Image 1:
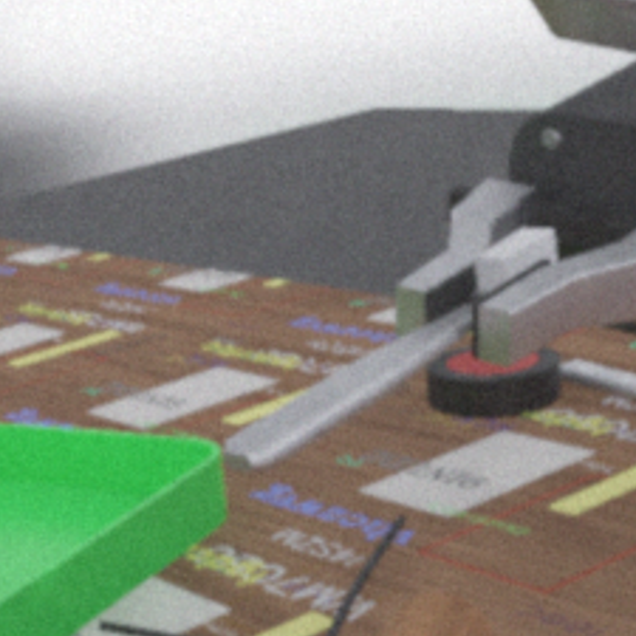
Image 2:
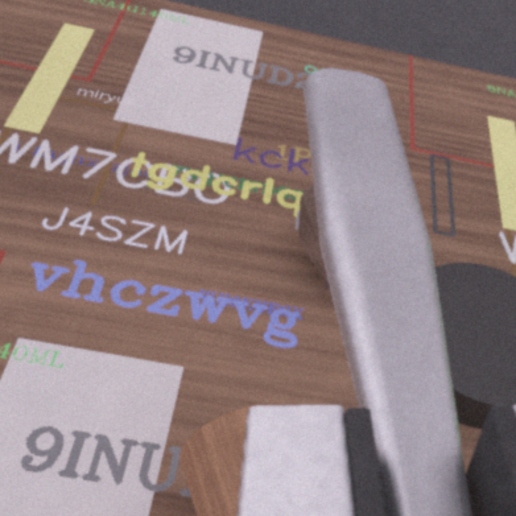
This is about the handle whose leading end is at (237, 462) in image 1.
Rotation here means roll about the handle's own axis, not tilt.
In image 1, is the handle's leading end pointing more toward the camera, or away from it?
Toward

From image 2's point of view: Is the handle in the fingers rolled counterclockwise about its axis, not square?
No
